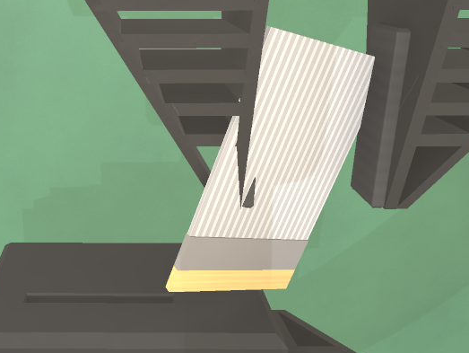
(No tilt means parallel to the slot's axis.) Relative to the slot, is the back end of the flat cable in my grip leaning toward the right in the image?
Yes

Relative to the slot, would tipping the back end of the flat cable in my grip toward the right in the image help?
No

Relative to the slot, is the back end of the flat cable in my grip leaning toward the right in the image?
Yes

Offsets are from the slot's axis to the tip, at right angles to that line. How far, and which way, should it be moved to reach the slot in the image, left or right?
22 mm left

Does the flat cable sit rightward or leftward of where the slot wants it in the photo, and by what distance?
Rightward, 22 mm

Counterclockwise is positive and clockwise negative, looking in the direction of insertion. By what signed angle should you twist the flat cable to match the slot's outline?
-23°

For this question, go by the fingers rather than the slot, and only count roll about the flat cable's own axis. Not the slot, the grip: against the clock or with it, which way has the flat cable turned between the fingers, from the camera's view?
against

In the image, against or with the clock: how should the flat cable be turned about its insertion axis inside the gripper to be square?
with the clock

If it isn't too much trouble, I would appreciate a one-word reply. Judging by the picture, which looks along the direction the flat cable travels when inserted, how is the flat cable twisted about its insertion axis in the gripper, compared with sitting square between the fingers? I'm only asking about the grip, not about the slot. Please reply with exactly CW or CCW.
CCW
